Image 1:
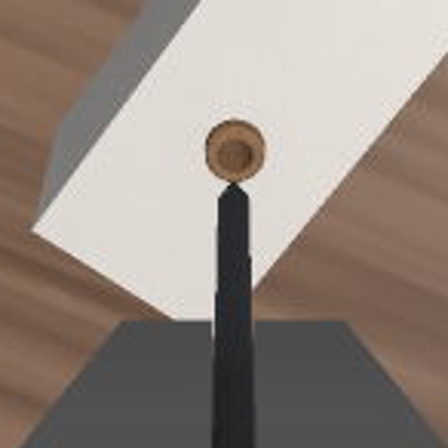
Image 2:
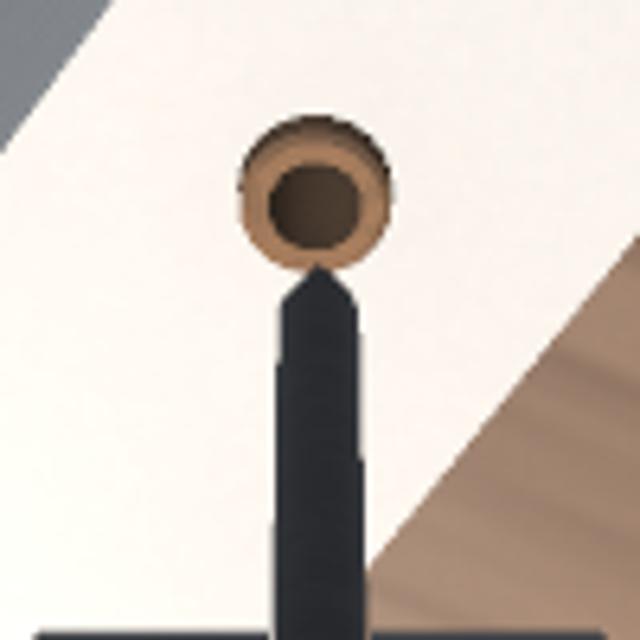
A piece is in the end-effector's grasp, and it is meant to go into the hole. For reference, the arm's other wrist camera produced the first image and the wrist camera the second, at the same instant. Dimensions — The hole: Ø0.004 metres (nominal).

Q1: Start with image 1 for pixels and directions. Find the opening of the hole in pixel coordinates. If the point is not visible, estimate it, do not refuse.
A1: (235, 156)

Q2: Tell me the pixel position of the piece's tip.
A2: (233, 182)

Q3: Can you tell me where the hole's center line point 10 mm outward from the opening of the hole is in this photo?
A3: (235, 195)

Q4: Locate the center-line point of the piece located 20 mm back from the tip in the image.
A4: (233, 272)

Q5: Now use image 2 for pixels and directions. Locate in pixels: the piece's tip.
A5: (318, 269)

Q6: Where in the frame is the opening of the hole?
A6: (315, 206)

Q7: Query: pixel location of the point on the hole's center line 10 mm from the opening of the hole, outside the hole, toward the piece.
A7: (315, 299)

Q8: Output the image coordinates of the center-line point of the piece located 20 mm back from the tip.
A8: (319, 481)

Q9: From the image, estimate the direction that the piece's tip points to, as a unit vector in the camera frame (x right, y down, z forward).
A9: [0.00, -0.42, 0.91]

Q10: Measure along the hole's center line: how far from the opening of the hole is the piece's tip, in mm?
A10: 6.8 mm

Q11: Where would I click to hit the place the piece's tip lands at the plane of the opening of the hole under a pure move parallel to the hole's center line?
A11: (318, 207)

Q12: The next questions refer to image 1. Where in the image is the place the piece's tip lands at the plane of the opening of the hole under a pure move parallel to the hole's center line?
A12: (233, 155)

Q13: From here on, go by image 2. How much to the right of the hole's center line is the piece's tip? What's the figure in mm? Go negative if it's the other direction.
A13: 0.1

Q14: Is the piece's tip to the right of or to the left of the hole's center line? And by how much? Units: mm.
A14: 0.1 mm right
